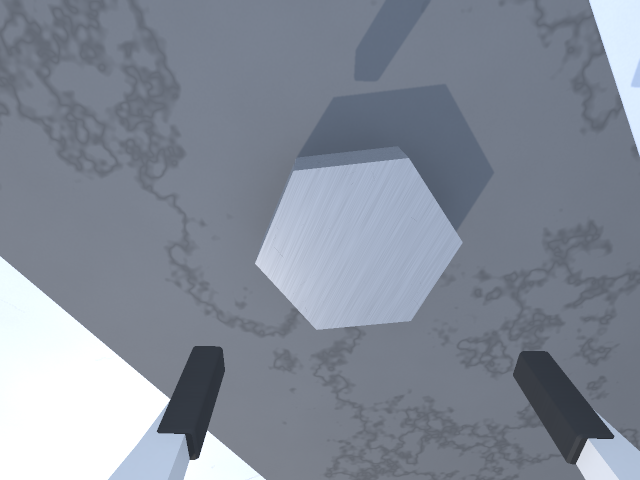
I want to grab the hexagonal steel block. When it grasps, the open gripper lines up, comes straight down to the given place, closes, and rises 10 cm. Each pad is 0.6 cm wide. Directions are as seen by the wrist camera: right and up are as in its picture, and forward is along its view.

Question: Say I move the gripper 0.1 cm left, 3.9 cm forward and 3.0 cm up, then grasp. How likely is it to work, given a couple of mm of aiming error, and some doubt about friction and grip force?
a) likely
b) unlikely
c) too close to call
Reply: a
